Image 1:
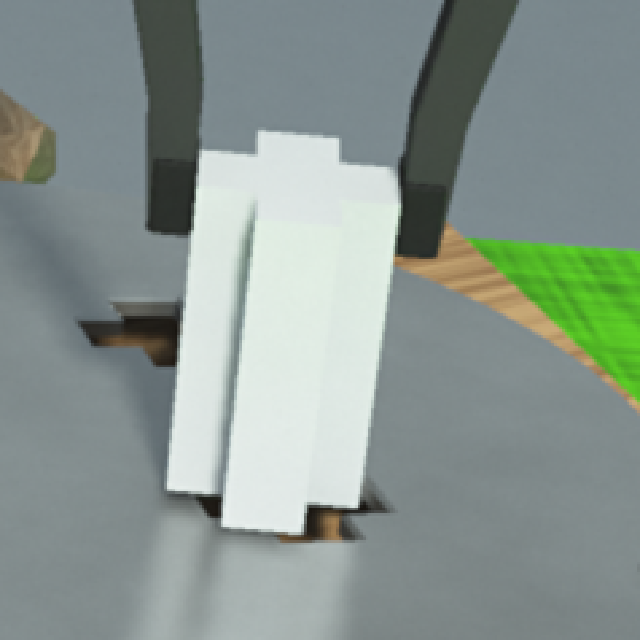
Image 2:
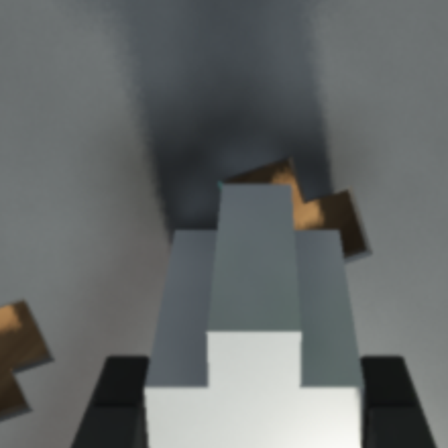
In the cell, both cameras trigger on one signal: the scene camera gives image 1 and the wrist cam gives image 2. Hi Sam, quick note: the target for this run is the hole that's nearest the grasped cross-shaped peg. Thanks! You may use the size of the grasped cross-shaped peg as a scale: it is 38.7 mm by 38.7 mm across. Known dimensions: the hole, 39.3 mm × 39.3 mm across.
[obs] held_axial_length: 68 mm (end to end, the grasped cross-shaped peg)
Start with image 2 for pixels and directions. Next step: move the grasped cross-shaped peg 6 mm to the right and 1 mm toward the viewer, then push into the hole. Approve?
Not yet. Tilt the grasped cross-shaped peg's tail end 3° to the right and 7° toward the viewer, pivoting on its leading end. Roll it 19° anticlockwise, as seen from its tail end. Then make that move, and guide it straight in.
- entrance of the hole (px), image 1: (289, 495)
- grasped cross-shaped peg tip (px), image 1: (262, 477)
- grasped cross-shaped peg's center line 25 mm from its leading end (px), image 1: (275, 371)
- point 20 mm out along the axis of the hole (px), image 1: (303, 406)
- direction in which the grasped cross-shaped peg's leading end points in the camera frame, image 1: [-0.09, 0.88, 0.46]
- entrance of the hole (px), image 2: (281, 247)
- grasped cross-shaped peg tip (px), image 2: (257, 260)
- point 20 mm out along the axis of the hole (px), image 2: (286, 275)
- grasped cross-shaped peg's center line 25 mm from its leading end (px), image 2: (256, 310)
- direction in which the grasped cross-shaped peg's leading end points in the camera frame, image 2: [0.00, -0.53, 0.85]
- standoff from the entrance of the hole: 4 mm
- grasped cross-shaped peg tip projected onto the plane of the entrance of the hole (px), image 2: (256, 255)
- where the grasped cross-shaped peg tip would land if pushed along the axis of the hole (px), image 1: (259, 495)
